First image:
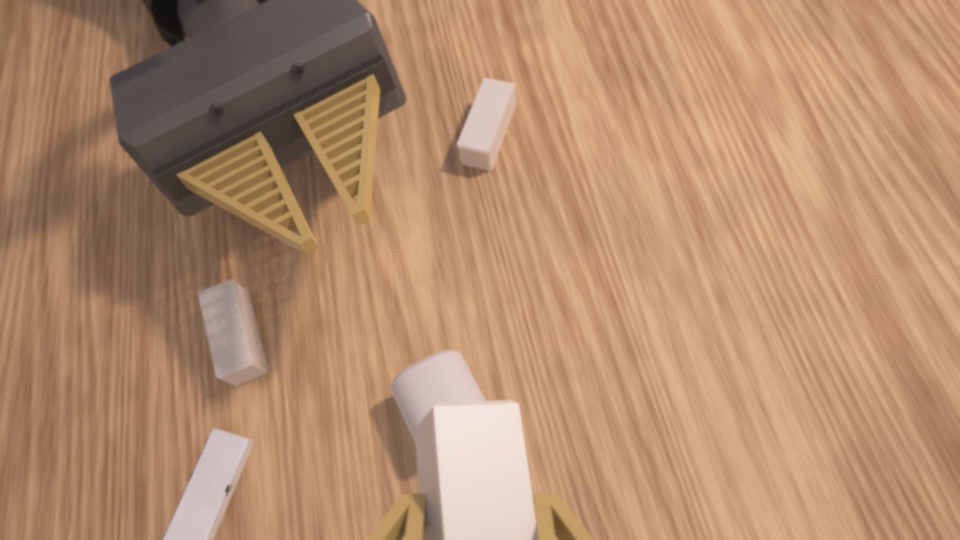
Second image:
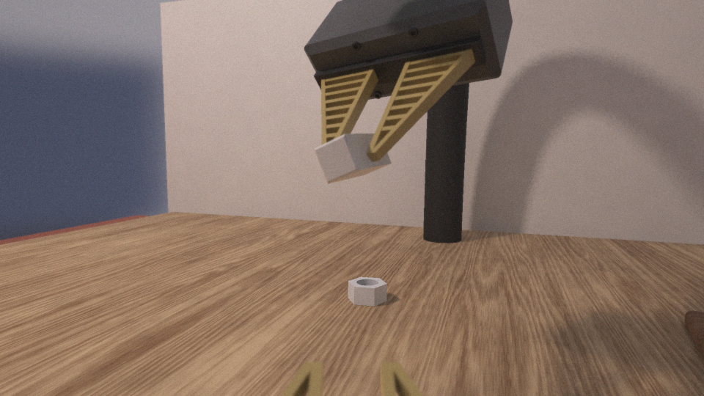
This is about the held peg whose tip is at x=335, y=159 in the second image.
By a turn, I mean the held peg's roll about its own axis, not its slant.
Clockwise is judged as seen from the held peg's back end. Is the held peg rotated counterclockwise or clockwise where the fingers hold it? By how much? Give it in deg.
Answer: clockwise, 17.1°
